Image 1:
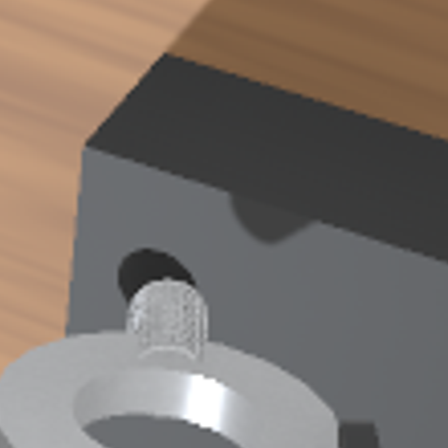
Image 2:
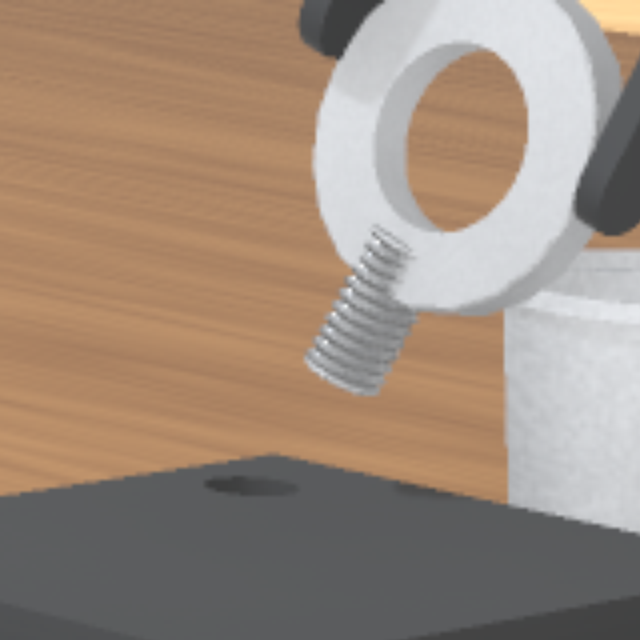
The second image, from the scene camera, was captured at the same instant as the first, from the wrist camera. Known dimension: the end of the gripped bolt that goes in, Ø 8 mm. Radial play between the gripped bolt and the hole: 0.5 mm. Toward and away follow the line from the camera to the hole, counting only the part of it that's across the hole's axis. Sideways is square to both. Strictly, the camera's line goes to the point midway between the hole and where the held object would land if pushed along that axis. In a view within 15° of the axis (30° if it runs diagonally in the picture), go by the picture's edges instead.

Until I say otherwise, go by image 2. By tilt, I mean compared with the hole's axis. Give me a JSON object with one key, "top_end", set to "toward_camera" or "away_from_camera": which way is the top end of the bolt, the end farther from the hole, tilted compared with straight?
{"top_end": "toward_camera"}
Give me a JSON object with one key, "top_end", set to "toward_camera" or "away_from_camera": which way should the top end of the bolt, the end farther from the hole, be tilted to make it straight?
{"top_end": "away_from_camera"}
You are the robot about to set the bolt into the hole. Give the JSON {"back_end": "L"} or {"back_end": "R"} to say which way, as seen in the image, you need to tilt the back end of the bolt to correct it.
{"back_end": "L"}
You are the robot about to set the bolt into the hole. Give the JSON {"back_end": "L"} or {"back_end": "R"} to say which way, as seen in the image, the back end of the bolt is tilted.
{"back_end": "R"}
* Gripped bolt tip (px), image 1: (167, 313)
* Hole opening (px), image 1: (157, 286)
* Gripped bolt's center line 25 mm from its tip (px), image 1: (165, 442)
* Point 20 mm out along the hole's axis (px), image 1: (78, 393)
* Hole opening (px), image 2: (251, 486)
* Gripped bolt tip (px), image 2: (340, 377)
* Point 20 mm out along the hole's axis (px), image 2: (268, 272)
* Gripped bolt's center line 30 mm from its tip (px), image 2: (494, 87)
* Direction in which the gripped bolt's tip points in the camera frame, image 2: [-0.39, 0.81, 0.44]
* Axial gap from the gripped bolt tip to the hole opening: 10.5 mm
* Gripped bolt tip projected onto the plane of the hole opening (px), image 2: (331, 489)
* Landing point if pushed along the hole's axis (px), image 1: (207, 258)
